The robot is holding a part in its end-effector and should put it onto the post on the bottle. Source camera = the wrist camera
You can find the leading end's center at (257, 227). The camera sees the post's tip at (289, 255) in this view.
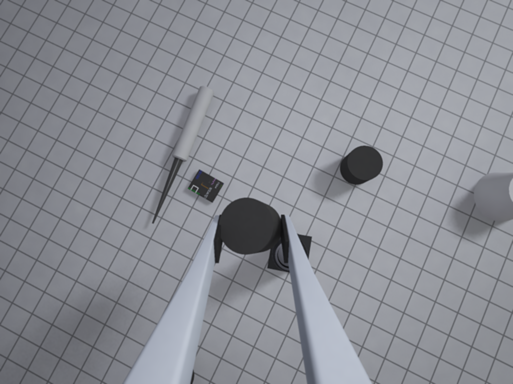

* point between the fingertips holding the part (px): (252, 224)
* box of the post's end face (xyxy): [274, 240, 305, 271]
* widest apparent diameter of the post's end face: 31 px
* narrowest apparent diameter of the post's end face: 30 px
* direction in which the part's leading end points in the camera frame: [0.26, 0.14, 0.96]
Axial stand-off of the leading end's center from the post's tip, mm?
Can't tell exactly from nearly end-on: about 21 to 42 mm. A side view would help.
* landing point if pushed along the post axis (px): (263, 229)
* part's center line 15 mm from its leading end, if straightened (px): (254, 226)
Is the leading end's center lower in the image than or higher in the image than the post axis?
higher
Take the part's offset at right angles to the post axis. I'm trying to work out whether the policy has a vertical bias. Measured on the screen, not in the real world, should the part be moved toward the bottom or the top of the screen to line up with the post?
Bottom
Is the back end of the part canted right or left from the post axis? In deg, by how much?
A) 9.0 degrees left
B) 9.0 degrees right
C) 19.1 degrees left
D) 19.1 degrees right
A
